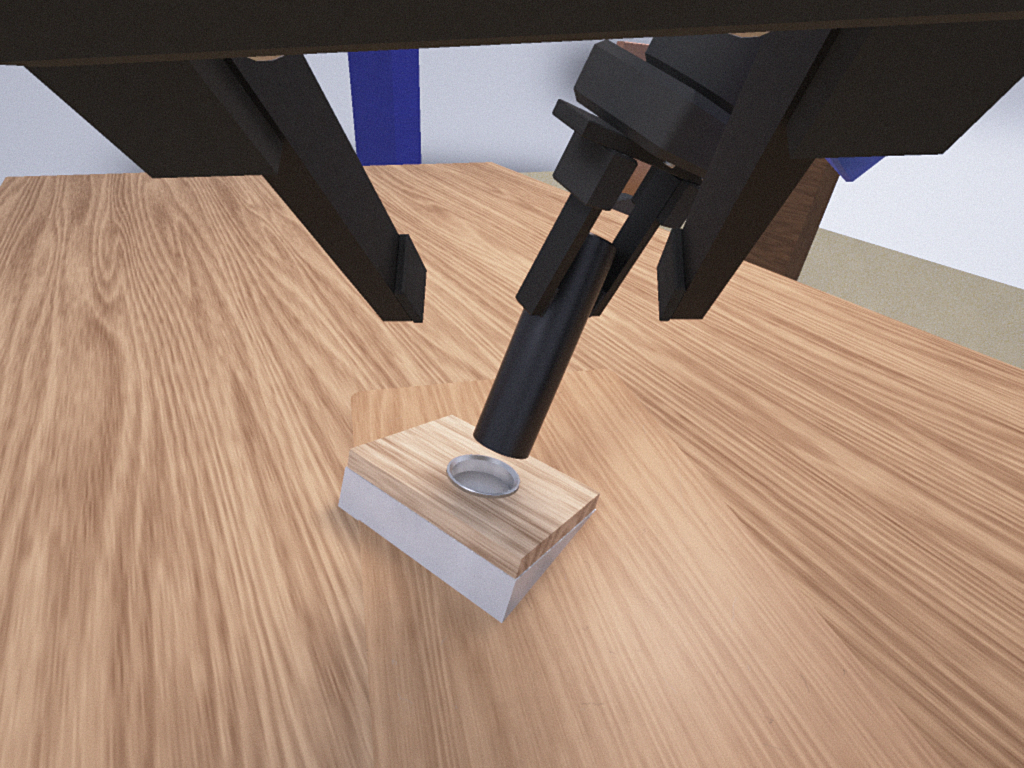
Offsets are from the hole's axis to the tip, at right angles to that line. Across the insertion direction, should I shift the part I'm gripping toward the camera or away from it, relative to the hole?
I should shift it away from the camera.

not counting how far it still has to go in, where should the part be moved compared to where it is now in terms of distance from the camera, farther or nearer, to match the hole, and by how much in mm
farther, 4.7 mm

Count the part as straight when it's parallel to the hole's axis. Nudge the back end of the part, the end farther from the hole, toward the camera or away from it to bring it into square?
Toward the camera

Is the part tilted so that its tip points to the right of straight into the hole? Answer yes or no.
no

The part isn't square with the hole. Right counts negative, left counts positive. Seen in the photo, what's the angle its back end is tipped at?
-8.4°

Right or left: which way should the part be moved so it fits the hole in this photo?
left

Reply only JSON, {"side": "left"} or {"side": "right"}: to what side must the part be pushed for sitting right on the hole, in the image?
{"side": "left"}

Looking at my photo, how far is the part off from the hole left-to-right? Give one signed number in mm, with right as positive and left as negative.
+5.6 mm
